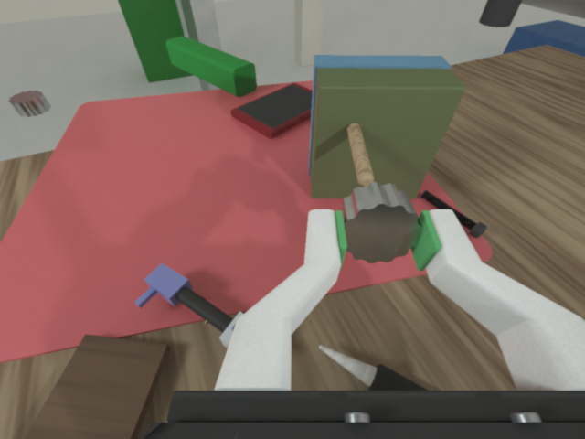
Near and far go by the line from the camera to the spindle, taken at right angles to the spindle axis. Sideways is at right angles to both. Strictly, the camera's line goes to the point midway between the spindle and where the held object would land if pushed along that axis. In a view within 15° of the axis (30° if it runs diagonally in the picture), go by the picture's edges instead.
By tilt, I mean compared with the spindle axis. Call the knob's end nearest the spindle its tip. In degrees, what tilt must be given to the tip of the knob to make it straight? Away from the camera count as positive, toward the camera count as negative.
-10.4°
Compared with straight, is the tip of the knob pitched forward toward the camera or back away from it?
The tip is pitched back away from the camera.
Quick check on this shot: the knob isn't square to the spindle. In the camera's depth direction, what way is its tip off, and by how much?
Away from the camera, 10.4°
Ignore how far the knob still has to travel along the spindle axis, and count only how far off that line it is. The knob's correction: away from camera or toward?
Away from the camera.
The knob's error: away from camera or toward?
Toward the camera.
